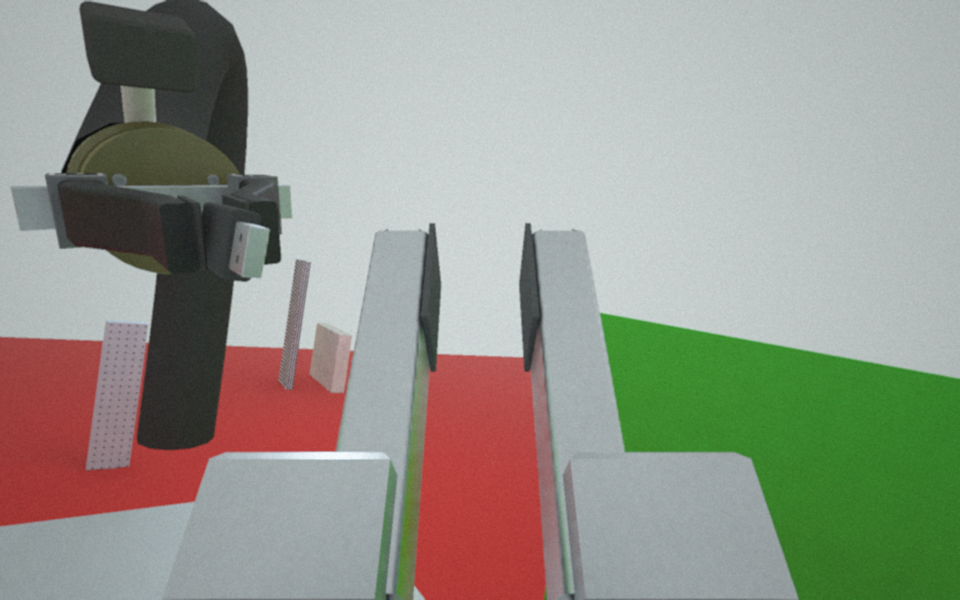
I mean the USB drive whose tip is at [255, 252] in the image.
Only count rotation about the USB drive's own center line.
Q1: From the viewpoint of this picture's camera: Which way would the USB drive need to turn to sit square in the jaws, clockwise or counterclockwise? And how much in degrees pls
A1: 14 degrees counterclockwise
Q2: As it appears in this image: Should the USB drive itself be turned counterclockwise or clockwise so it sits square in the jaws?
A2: Counterclockwise
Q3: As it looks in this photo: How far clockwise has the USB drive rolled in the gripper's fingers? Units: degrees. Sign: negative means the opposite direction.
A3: 14
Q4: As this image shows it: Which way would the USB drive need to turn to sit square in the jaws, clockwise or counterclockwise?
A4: Counterclockwise
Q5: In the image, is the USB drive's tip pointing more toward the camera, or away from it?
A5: Toward
